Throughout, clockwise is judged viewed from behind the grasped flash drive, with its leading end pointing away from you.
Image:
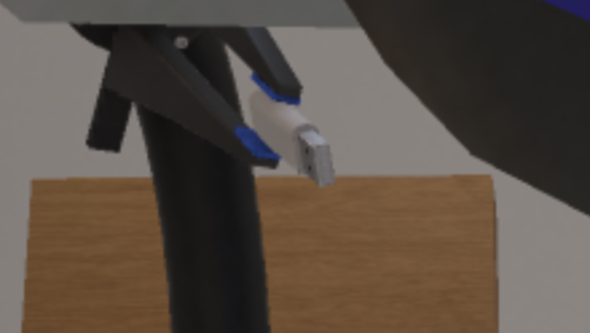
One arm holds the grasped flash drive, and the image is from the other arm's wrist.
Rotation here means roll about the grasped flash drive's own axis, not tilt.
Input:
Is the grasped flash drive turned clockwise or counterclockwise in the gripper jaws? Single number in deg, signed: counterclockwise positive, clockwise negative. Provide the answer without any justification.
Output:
-24
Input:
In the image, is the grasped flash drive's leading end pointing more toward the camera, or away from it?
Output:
toward
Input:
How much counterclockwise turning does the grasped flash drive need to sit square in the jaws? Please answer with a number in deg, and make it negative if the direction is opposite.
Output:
24
